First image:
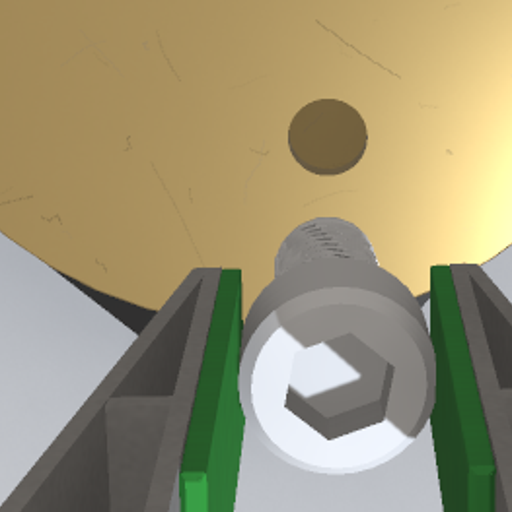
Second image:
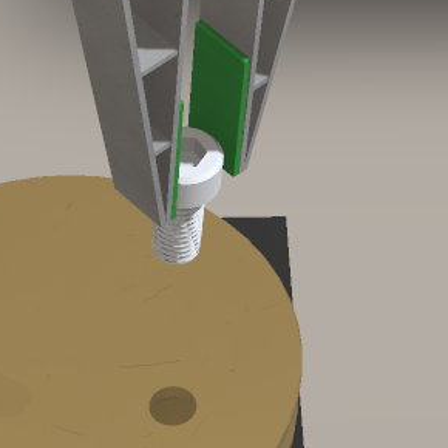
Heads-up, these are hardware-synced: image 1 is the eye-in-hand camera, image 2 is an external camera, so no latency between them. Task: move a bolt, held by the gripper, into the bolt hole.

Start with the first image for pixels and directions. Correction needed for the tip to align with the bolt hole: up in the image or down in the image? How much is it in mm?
down, 1 mm
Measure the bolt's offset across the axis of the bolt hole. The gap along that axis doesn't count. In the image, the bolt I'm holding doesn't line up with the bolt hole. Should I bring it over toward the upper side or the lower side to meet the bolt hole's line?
lower
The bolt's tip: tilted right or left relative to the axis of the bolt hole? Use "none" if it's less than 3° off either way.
none
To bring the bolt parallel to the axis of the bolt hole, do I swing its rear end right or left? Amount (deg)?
left, 2°
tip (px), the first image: (326, 264)
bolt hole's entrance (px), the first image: (327, 137)
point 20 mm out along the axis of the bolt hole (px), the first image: (327, 169)
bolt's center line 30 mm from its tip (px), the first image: (337, 364)
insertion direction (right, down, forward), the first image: [-0.05, -0.20, 0.98]
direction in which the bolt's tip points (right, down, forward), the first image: [-0.09, -0.20, 0.98]
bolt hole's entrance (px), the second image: (172, 405)
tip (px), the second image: (175, 247)
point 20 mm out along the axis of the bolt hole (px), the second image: (174, 363)
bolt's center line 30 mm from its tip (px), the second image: (183, 166)
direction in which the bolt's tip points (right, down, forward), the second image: [-0.20, 0.70, 0.69]
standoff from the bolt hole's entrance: 68 mm
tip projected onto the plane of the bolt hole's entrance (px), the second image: (169, 402)
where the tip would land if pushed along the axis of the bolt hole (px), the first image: (327, 129)
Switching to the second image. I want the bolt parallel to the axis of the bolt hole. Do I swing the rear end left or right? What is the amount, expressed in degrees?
left, 2°
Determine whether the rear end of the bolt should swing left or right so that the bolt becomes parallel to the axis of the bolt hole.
left
